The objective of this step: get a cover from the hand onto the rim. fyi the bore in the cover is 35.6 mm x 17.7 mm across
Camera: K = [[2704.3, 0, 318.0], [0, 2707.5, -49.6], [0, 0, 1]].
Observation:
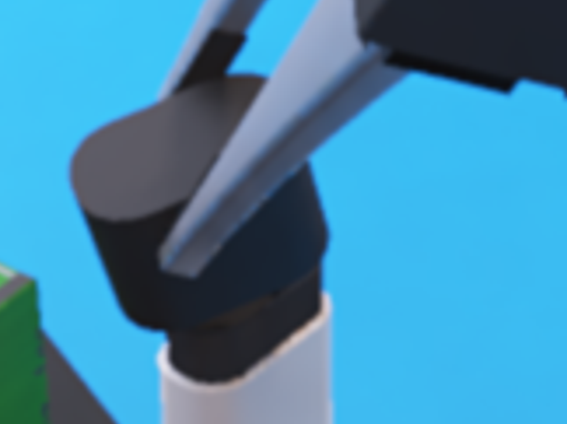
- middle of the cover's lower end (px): (221, 260)
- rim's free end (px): (244, 281)
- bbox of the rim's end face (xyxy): [164, 229, 322, 336]
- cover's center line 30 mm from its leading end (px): (187, 157)
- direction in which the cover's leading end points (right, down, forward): [0.17, 0.66, 0.73]
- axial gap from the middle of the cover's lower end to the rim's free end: 8 mm
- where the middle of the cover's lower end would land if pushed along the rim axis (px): (223, 297)
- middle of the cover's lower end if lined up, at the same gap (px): (243, 245)
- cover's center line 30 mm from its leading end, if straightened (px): (216, 120)
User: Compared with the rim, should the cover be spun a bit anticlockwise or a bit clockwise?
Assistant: anticlockwise
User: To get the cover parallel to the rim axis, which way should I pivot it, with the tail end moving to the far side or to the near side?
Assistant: far side
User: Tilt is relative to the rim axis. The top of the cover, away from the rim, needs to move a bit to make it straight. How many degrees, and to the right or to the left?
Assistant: 10° to the right
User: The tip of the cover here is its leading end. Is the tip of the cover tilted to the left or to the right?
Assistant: The tip is tilted to the right.
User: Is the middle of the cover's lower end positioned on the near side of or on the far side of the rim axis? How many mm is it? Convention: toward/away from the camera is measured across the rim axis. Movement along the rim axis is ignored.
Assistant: near side, 4 mm
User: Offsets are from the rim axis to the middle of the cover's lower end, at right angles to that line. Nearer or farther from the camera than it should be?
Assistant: nearer
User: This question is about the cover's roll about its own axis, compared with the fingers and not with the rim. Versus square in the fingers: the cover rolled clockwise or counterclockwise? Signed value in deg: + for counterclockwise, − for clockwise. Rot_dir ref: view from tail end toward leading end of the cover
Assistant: 18
